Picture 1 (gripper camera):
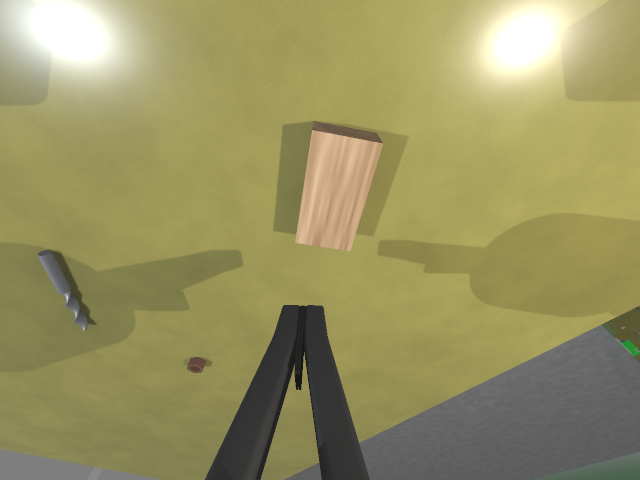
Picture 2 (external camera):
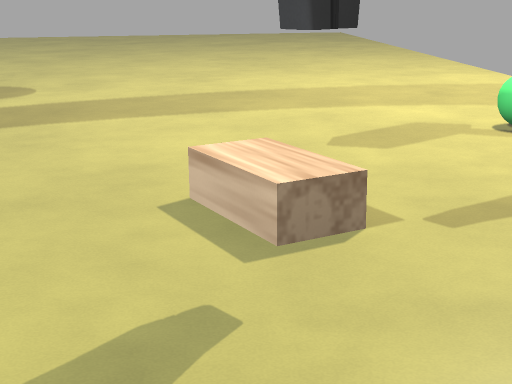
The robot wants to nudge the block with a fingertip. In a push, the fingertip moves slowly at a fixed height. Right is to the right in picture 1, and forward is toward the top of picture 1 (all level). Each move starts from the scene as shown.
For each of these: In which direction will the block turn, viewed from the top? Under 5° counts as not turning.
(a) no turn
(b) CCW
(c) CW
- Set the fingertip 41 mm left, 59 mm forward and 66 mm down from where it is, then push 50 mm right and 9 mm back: c
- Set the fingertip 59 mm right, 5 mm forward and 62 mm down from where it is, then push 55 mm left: c
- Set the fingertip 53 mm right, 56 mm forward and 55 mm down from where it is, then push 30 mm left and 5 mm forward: b
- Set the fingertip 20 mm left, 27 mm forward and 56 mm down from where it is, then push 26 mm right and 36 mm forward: c
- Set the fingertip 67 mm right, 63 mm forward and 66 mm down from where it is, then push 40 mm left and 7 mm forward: b
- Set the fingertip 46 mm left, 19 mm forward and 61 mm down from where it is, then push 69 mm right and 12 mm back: b
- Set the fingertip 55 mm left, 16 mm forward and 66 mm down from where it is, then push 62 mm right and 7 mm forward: b
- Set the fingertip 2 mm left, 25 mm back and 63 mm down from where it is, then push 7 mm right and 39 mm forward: a
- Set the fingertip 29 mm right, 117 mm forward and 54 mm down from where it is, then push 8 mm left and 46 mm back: a
